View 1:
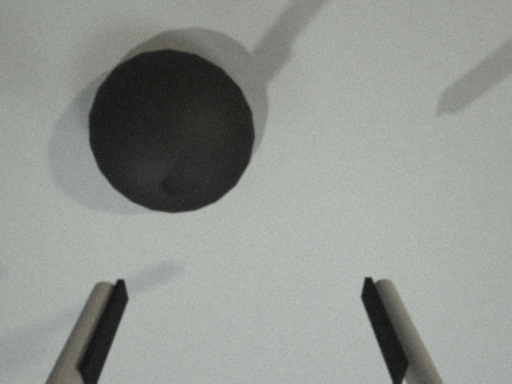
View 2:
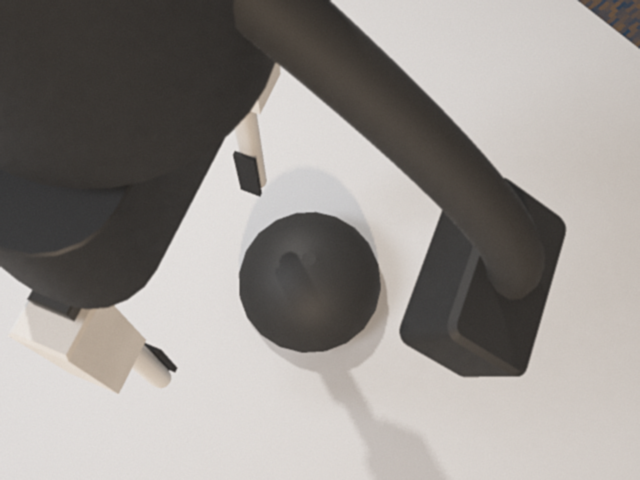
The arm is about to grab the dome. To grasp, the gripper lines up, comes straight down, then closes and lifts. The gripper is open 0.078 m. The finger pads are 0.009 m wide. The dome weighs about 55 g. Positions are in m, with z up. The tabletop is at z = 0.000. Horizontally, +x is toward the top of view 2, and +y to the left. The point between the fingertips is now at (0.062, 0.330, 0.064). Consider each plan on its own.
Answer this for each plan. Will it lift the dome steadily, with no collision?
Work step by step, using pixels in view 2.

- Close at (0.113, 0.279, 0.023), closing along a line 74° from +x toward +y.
Open fingertips: (256, 181) and (411, 222)
Their height above the table: 0.023 m
Way in: clear.
Between the pads: nothing. They close 0.004 m to the side of it.
Answer: No.

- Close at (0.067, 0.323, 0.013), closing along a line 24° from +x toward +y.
Open fingertips: (210, 229) and (272, 373)
Their height above the table: 0.013 m
Way in: clear.
The fingers overlap it by 0.005 m from their tips.
They only catch its edge, so the first finger pushes it aside.
Answer: No.
